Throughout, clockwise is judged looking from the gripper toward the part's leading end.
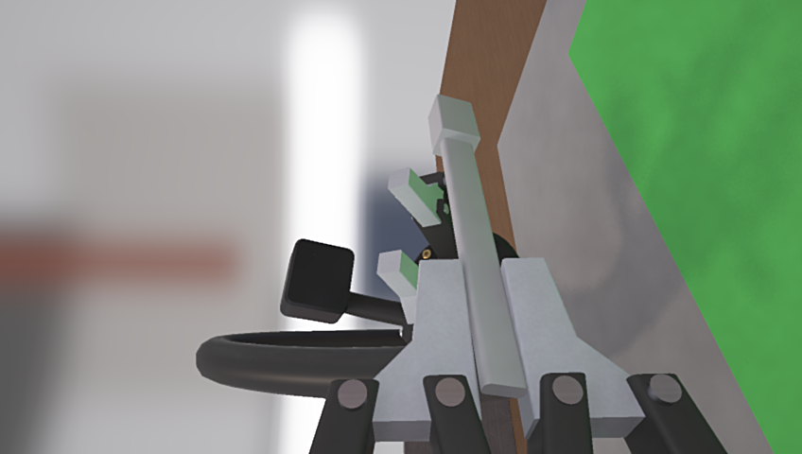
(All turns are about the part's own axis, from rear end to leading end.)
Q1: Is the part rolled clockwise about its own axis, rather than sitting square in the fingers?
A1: yes
